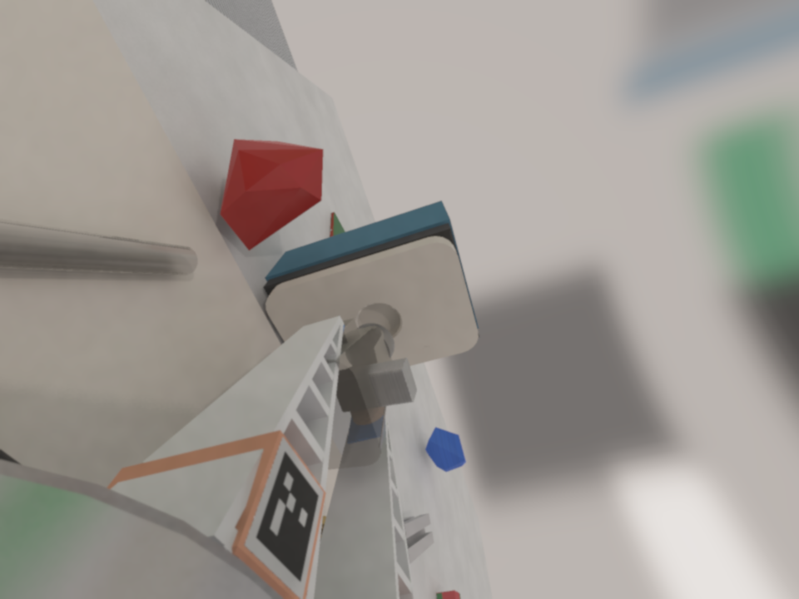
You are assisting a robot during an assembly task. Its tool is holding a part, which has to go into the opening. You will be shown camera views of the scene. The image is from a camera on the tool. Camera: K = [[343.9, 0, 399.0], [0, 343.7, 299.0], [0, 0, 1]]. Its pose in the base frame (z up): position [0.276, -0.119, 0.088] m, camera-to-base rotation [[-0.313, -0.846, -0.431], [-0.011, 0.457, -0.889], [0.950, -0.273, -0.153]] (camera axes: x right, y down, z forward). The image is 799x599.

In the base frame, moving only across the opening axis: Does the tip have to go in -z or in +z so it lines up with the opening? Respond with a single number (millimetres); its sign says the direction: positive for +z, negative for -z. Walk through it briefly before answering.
Move right ≈ 1.5 mm, along [-0.42, -0.02, 0.91]
Move away from the camera ≈ -2.8 mm, along [-0.91, -0.03, -0.42]
z: 1.5 × 0.91 + -2.8 × -0.42 = 2.5 mm
So: 2.5
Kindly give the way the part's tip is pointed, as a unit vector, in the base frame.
[-0.22, -0.97, 0.13]
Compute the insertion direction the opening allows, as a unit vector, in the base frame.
[0.04, -1.00, 0.00]
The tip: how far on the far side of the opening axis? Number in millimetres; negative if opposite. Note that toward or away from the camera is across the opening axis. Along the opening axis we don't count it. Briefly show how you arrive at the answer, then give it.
Tip at (373, 342), opening at (378, 323)
Gap along the axis ≈ 12.5 mm
Pushed straight in, it lands at (375, 327)
Its miss has a component of 4.8 px away from the camera
Scale that way ≈ 1.73 px/mm
Offset = 4.8 / 1.73 = 2.8 mm
So: 2.8
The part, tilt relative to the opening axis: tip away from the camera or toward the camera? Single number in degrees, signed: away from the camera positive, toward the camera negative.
10
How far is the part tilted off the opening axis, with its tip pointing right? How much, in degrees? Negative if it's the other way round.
13
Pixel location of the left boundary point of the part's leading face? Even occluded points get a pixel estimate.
(353, 338)
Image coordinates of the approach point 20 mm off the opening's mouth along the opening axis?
(376, 348)
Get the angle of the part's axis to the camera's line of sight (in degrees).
29
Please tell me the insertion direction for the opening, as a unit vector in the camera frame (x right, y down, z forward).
[0.00, -0.49, 0.87]
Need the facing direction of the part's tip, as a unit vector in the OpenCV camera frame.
[0.20, -0.29, 0.93]
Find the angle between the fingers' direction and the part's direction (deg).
17
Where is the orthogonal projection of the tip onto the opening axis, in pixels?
(377, 338)
